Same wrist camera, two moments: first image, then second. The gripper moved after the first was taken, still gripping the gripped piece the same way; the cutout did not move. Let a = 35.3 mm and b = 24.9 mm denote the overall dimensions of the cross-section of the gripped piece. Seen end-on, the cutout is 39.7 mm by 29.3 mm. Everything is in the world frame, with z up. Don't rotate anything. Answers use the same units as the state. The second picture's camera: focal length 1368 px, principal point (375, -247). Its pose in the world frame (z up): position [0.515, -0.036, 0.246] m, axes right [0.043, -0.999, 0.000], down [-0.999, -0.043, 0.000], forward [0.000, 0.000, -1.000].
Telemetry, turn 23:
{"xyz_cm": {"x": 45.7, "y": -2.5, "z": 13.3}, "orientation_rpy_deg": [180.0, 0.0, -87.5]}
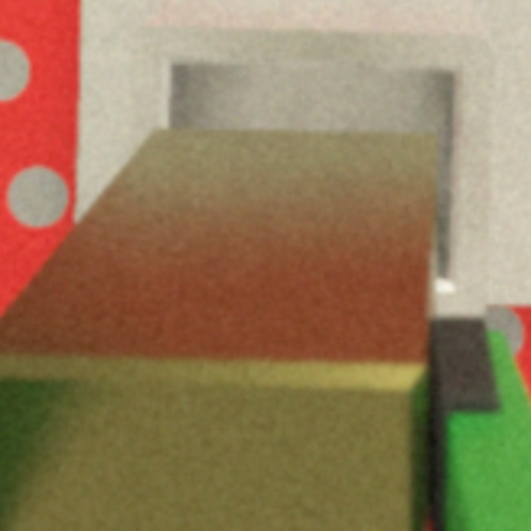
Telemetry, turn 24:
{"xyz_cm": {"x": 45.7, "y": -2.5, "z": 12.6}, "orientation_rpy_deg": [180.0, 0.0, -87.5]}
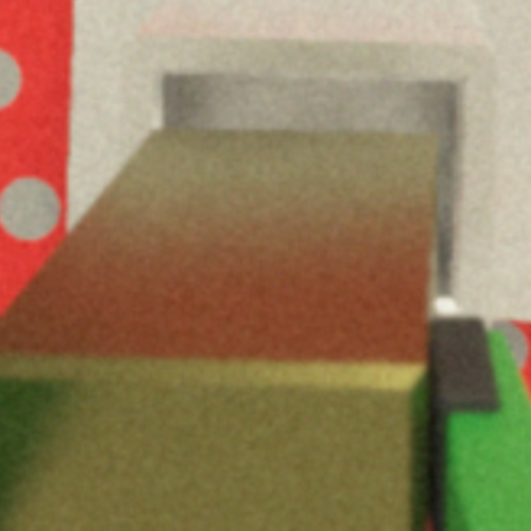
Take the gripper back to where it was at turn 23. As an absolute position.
{"x": 45.7, "y": -2.5, "z": 13.3}
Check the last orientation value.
[180.0, 0.0, -87.5]
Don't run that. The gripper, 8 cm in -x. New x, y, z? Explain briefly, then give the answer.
Now at {"x": 45.7, "y": -2.5, "z": 12.6}
Move by {"x": -8.0, "y": 0.0, "z": 0.0}
x: 45.7 - 8.0 = 37.7
y: -2.5 + 0.0 = -2.5
z: 12.6 + 0.0 = 12.6
Answer: {"x": 37.7, "y": -2.5, "z": 12.6}
